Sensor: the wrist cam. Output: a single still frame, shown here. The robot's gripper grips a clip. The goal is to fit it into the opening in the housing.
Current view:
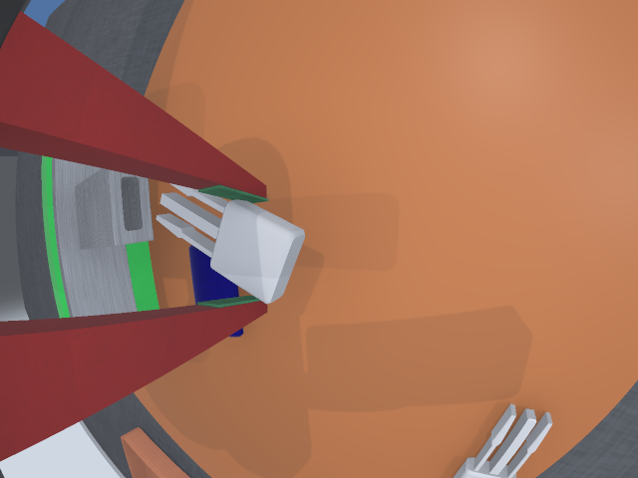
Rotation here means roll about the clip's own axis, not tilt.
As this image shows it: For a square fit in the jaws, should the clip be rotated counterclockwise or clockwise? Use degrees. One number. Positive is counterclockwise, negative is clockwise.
-14
